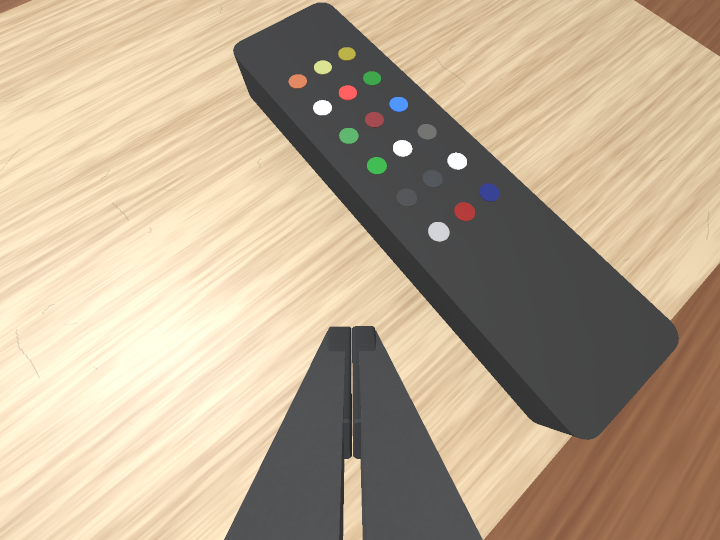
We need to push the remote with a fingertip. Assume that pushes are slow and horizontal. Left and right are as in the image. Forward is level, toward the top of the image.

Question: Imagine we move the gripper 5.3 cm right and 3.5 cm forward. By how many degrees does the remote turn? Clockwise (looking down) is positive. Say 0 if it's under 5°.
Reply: -22

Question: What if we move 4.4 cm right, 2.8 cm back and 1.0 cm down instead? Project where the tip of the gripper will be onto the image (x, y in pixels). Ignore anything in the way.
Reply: [485, 430]

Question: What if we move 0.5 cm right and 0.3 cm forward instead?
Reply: [367, 334]
